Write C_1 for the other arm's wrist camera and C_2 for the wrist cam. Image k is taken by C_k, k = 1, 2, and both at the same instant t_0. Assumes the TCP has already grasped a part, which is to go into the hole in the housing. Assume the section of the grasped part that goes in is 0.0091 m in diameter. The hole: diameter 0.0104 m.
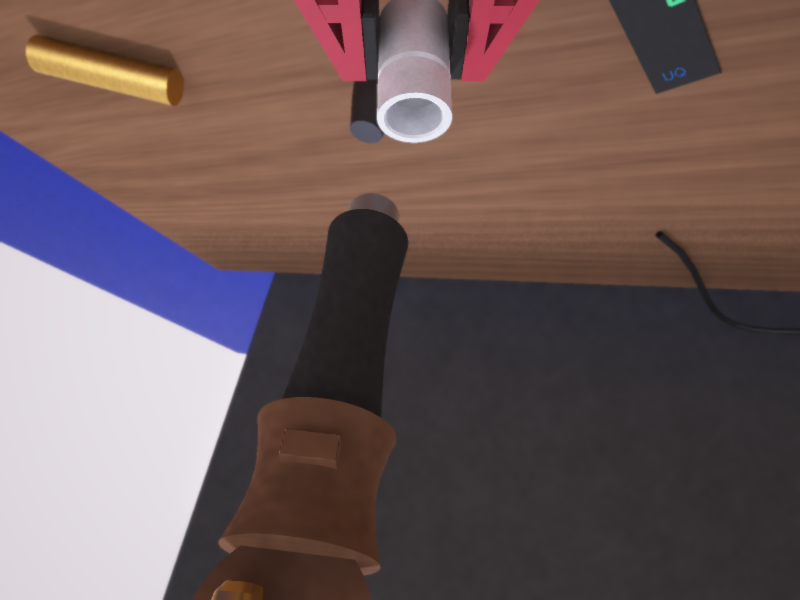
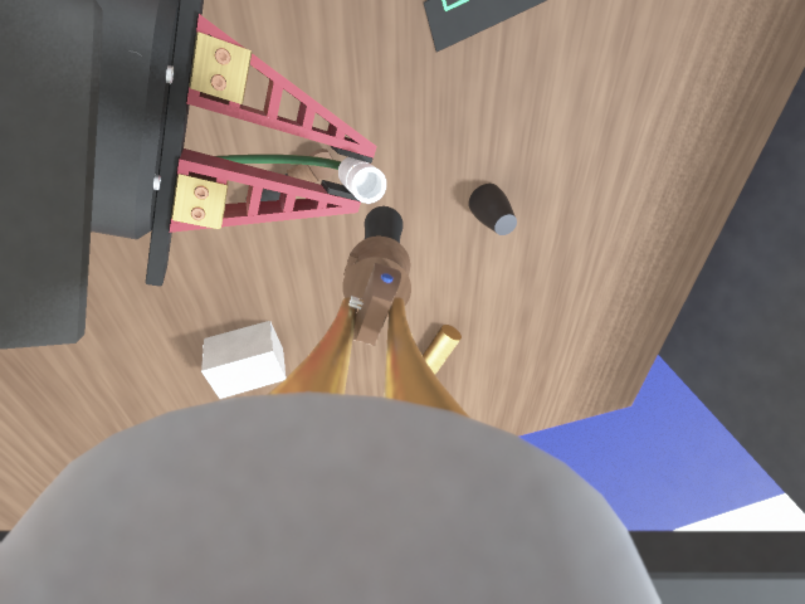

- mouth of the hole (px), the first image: (414, 119)
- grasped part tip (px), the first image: (374, 212)
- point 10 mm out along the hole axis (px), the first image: (414, 166)
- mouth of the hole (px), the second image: (369, 185)
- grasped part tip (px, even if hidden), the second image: (384, 218)
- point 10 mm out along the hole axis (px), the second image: (377, 192)
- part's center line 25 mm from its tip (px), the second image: (381, 244)
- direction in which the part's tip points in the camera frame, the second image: [0.00, -0.48, 0.88]
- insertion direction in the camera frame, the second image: [-0.35, -0.45, 0.82]
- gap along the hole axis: 17.9 mm
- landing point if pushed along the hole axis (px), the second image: (370, 204)
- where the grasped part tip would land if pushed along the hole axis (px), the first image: (375, 128)
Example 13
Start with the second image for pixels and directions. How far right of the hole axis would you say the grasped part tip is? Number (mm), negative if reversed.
0.0
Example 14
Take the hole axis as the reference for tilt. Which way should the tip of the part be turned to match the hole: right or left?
Left
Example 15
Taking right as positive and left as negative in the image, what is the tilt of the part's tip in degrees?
20°
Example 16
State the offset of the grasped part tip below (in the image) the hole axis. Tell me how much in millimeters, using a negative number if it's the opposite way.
7.6
